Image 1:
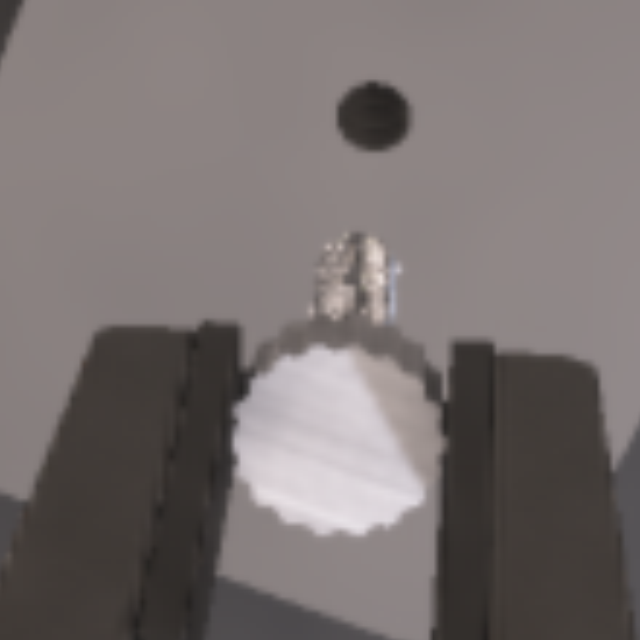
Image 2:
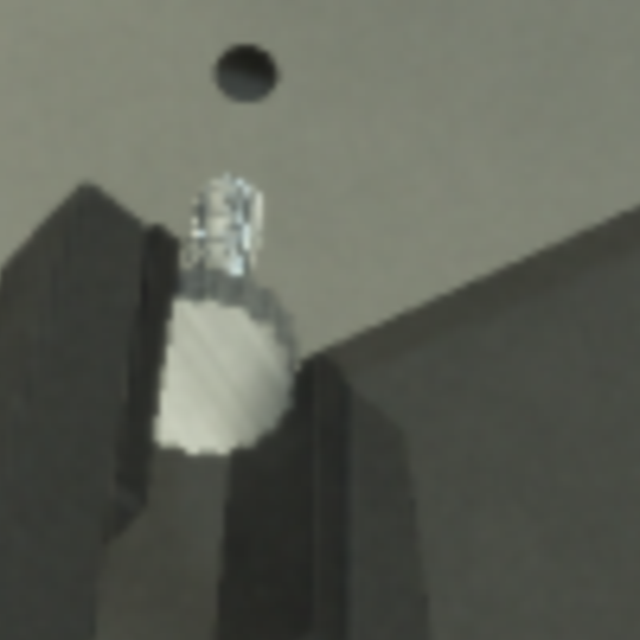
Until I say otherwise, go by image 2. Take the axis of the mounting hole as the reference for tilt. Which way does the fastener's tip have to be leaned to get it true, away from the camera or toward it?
Away
